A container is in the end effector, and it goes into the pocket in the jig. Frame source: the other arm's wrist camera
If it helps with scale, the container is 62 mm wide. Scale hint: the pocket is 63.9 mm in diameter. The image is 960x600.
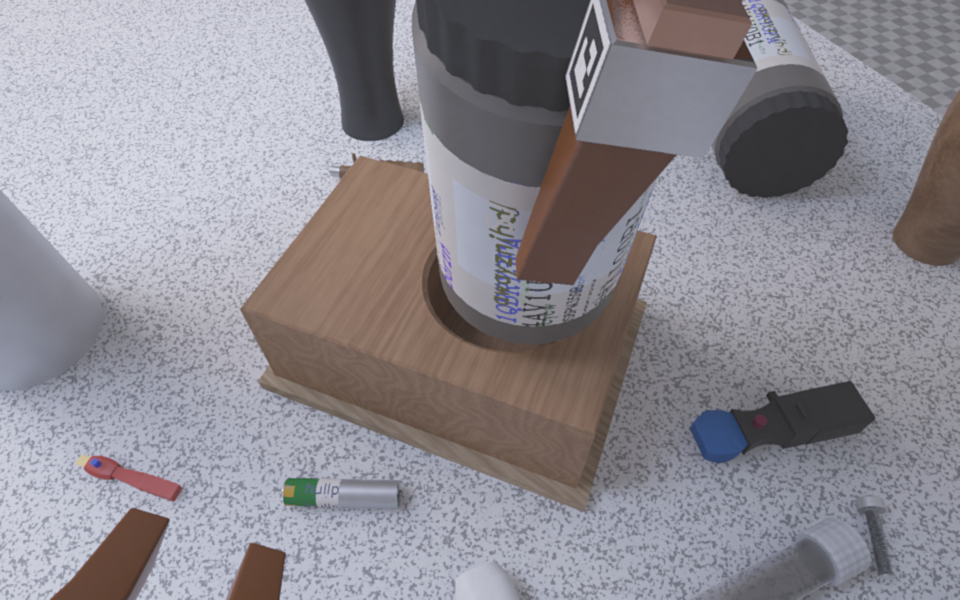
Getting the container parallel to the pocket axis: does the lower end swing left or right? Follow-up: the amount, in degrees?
Right, 1°
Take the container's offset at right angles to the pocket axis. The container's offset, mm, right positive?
6.0 mm
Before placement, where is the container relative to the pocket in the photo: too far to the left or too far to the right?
It's too far to the right.
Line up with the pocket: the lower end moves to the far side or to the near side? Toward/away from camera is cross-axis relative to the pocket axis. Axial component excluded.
Far side
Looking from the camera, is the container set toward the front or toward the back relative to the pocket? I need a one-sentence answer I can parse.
It is set toward the front.
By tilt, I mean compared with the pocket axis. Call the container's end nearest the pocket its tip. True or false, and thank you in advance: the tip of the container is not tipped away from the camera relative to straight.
False
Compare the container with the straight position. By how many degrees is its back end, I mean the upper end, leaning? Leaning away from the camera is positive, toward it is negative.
-9°
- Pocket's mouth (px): (510, 278)
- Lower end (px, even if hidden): (527, 266)
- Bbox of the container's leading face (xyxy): [445, 201, 609, 341]
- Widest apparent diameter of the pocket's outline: 167 px
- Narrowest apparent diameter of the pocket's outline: 129 px
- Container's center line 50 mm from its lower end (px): (539, 172)
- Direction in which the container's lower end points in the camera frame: [0.01, 0.47, 0.88]
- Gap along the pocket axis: 16.6 mm
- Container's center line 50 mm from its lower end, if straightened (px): (538, 153)
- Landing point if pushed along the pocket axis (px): (525, 295)
